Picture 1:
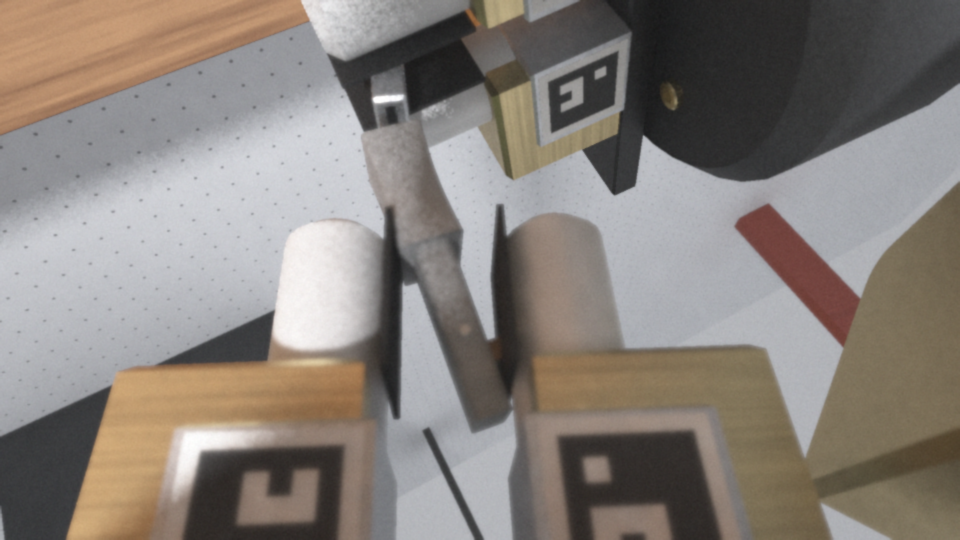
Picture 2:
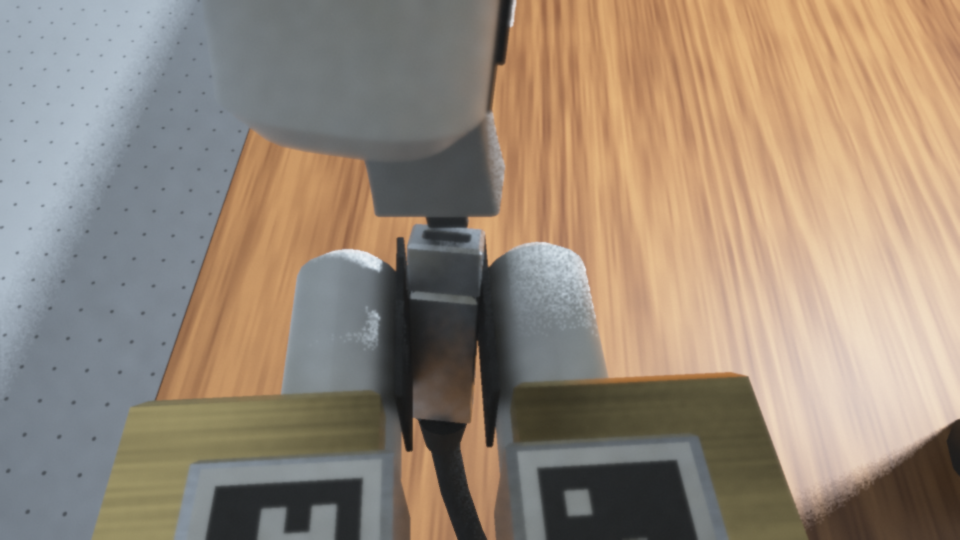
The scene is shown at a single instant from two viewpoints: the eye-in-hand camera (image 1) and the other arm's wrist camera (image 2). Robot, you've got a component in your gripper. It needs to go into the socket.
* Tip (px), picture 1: (382, 123)
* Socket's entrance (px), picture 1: (392, 120)
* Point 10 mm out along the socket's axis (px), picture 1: (397, 177)
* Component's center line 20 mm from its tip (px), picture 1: (428, 250)
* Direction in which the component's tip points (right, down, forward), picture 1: [-0.34, -0.87, 0.35]
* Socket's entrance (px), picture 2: (446, 236)
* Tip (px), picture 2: (448, 224)
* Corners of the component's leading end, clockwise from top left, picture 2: (429, 221), (469, 221), (468, 228), (428, 228)
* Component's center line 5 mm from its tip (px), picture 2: (441, 189)
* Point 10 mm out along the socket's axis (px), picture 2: (448, 149)
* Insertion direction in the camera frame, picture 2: [-0.04, 0.78, 0.62]
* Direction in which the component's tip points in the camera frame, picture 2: [0.12, 0.64, 0.76]
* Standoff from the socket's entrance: 0.0005 m
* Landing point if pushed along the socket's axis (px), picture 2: (448, 229)
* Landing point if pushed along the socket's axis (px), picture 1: (382, 121)
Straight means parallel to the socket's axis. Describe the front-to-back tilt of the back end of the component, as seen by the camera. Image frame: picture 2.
Leaning toward the camera
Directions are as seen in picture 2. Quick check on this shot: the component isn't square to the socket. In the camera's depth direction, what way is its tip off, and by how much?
Away from the camera, 12°
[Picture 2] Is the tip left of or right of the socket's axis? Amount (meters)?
0.0002 m right
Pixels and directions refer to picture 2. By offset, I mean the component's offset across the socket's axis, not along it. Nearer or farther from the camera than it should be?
farther
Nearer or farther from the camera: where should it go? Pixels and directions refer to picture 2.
nearer
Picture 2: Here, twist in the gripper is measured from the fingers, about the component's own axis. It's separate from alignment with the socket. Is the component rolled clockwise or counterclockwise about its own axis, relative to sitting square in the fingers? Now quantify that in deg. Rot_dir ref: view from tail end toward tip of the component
2° clockwise
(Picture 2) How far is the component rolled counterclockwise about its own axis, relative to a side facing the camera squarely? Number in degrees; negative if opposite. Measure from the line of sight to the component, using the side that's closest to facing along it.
-17
